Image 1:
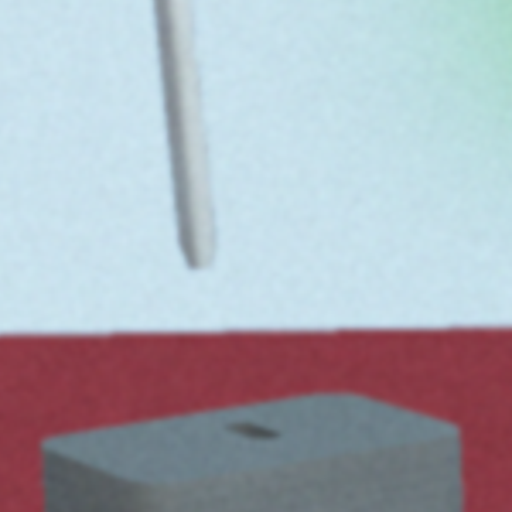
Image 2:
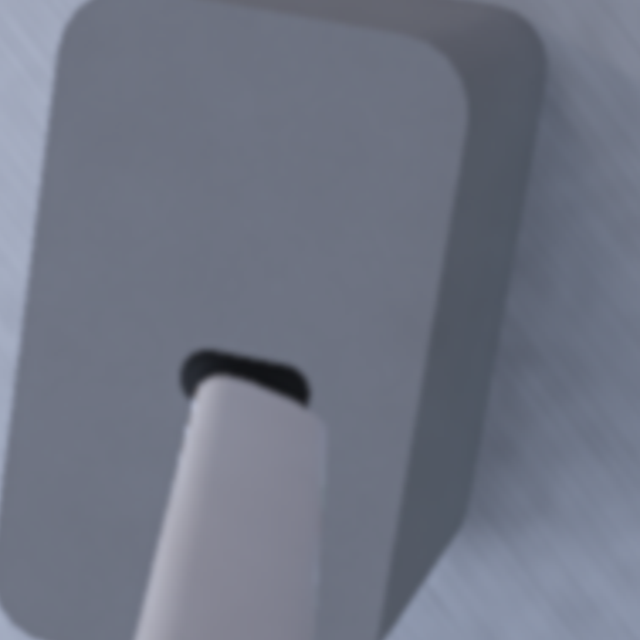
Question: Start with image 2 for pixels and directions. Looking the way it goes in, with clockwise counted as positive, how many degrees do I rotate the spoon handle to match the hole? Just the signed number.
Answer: -14
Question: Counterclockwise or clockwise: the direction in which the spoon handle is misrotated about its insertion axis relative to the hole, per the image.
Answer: clockwise
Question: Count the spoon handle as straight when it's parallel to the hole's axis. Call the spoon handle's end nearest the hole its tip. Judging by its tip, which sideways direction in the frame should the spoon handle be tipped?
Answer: Right
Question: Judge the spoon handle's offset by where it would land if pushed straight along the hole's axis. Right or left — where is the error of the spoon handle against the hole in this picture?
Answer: Right
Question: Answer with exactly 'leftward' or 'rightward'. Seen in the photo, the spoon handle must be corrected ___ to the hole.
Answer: leftward
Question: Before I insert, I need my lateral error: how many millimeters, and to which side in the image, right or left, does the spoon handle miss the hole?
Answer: 6.6 mm, right
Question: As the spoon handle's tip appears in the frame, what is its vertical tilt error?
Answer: Tip tilted up
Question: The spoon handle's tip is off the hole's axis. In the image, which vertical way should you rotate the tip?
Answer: Down
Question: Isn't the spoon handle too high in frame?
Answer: Yes
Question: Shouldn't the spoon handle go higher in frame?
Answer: No
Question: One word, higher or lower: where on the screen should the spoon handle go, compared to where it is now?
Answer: lower
